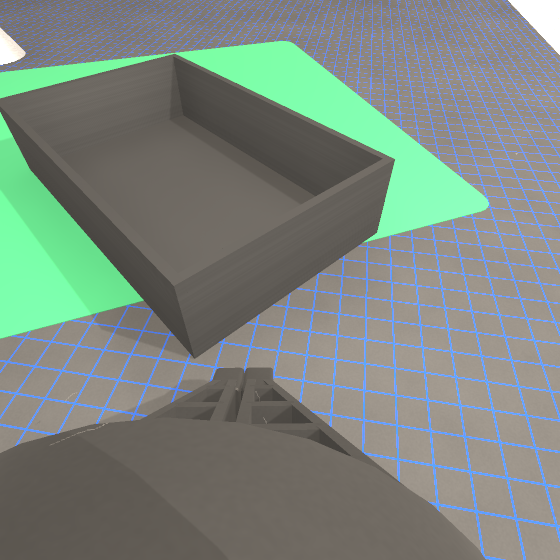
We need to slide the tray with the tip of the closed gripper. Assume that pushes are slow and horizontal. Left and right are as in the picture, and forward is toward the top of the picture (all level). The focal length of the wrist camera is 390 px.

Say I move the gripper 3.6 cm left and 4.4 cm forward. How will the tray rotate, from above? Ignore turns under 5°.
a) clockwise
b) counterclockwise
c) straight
a

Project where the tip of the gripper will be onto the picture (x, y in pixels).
(166, 295)

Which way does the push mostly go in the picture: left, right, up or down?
up
